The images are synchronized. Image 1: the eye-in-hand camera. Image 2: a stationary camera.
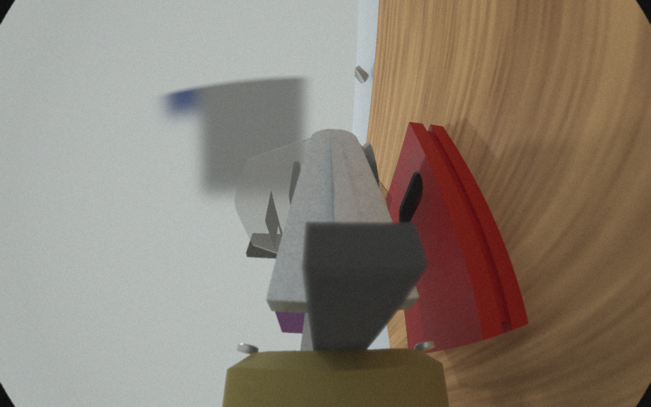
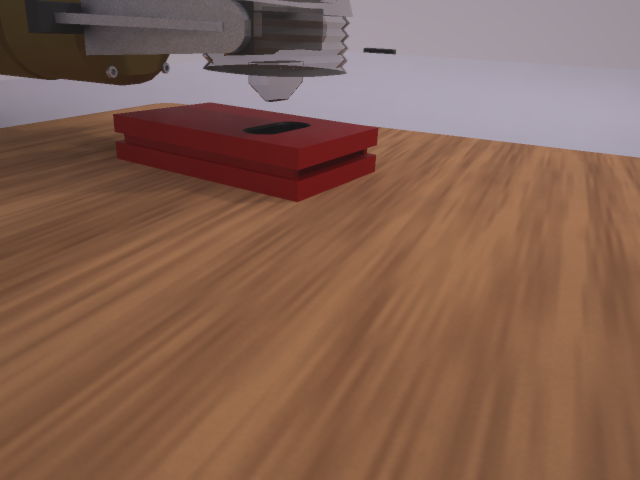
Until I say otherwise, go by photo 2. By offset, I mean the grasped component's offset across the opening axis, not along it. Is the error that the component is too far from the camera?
Yes
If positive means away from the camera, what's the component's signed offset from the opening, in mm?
+1.2 mm
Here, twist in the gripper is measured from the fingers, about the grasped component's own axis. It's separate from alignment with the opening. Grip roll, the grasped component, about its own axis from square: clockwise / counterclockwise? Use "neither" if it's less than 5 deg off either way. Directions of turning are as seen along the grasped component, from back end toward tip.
clockwise
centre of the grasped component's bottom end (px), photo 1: [388, 205]
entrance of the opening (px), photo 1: [409, 203]
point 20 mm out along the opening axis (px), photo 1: [369, 202]
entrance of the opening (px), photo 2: [278, 127]
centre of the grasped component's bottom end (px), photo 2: [276, 100]
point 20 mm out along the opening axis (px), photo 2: [278, 76]
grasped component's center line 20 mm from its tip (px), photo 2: [277, 47]
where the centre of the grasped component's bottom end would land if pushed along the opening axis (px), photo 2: [276, 127]
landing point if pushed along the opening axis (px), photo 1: [409, 206]
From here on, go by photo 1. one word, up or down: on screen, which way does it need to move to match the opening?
up
